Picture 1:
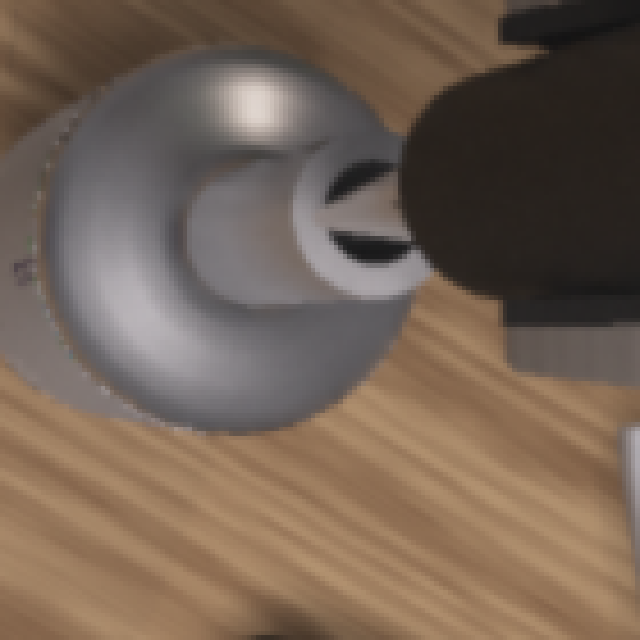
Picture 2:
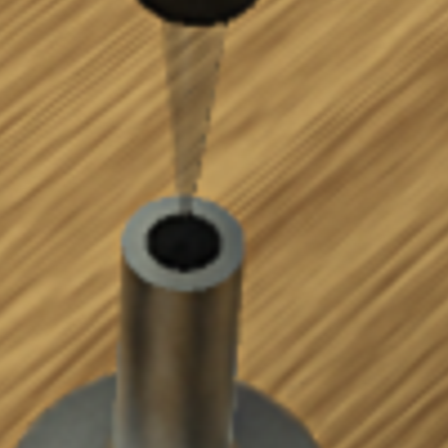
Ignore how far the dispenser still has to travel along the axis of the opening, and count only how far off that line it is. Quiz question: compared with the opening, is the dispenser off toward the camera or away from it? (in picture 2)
Away from it
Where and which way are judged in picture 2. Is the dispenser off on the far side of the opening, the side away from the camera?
Yes
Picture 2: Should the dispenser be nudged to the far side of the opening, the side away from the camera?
No
